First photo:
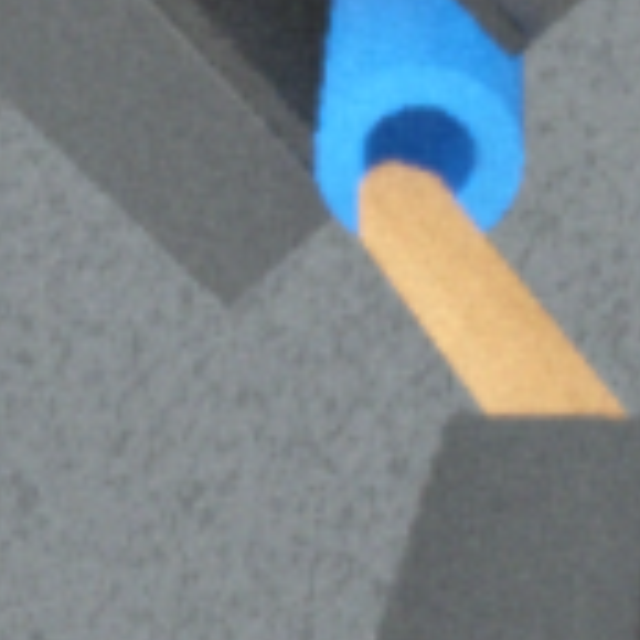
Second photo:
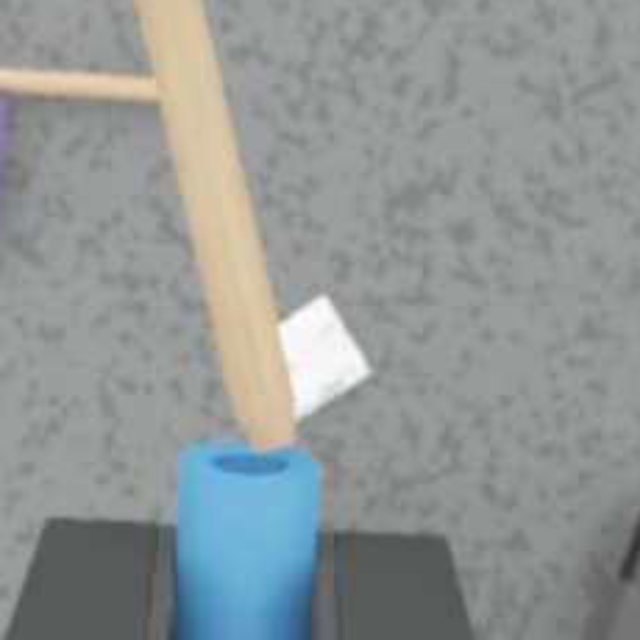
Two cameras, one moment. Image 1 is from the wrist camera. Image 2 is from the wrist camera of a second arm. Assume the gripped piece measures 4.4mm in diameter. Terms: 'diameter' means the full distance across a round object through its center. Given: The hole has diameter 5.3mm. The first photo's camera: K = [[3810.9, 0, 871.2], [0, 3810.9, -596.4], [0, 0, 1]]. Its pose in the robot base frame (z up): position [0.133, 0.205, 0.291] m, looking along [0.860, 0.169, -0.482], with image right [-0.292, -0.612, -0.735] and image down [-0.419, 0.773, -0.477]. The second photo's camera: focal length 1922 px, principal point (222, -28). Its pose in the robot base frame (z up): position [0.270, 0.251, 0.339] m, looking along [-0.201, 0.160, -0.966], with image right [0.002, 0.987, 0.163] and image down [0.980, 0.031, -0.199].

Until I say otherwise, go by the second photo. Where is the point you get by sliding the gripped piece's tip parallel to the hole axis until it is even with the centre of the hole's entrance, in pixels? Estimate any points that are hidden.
(274, 464)
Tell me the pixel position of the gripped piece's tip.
(274, 445)
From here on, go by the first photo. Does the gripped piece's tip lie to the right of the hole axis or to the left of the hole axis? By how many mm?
Left, 1.4 mm
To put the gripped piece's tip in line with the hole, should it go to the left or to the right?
Right
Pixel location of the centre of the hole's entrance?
(419, 160)
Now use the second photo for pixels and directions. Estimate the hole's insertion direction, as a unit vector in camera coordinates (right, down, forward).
[-0.04, 1.00, 0.06]
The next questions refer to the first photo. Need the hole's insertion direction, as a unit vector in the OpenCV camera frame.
[-0.09, -0.28, 0.96]
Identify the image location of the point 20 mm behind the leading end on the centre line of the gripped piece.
(531, 381)
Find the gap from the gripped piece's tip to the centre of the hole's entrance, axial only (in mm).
1.3 mm
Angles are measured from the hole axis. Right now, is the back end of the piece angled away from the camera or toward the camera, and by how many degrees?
Toward the camera, 5 degrees
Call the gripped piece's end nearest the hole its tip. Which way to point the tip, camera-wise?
Toward the camera.
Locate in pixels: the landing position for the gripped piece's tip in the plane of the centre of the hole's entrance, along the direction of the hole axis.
(388, 178)
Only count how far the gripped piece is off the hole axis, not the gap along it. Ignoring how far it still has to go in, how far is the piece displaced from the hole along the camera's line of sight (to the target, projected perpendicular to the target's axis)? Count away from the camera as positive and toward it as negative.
+1.0 mm
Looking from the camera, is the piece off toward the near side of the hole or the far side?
Far side
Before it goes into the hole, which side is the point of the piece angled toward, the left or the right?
It's angled toward the left.
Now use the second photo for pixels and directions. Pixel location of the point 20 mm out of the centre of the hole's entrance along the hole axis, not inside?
(261, 173)
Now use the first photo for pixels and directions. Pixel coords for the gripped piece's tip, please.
(387, 191)
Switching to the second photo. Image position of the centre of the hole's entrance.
(249, 461)
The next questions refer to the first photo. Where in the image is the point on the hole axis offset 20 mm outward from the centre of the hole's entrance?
(407, 386)
